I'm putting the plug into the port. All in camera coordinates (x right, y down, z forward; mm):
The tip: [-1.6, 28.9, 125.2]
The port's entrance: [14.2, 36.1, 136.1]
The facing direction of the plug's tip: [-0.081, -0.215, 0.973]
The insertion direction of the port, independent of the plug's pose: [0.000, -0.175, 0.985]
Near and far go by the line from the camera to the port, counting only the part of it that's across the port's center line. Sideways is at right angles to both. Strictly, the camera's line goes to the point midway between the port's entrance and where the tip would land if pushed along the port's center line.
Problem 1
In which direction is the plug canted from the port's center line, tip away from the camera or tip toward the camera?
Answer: toward

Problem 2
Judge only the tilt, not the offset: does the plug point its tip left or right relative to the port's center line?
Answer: left

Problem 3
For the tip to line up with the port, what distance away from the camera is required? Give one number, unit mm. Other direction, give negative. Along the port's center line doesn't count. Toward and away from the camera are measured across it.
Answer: 10.7

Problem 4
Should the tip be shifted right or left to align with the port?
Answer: right
